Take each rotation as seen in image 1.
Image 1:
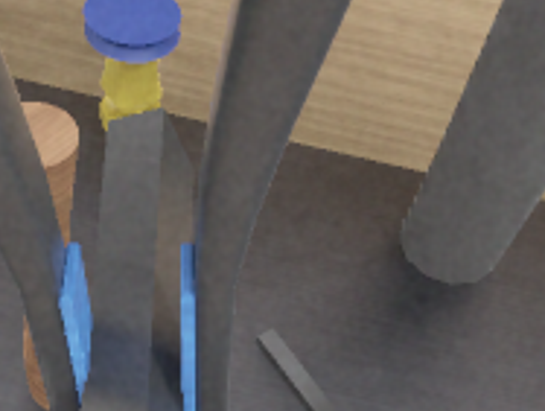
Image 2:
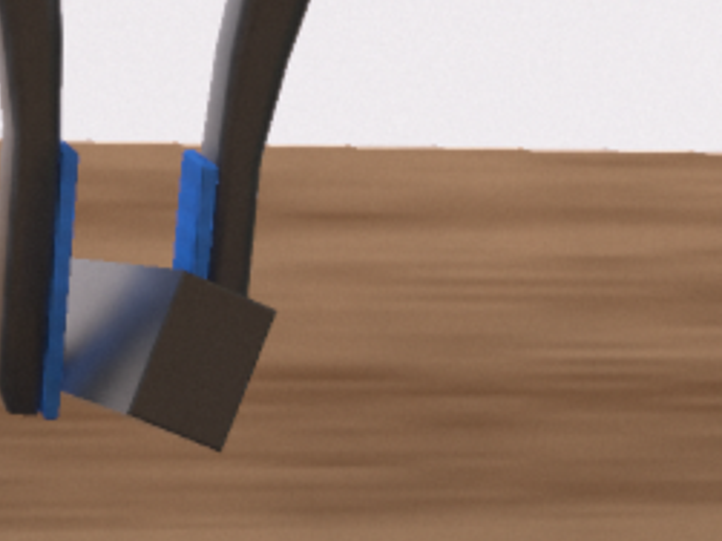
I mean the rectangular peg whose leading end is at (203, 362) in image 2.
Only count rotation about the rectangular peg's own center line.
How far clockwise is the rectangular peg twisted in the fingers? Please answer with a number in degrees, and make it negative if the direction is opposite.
-18.6
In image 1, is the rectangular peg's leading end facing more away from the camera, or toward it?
away
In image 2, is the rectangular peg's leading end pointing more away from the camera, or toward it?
toward
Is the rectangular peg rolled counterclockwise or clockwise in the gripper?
counterclockwise
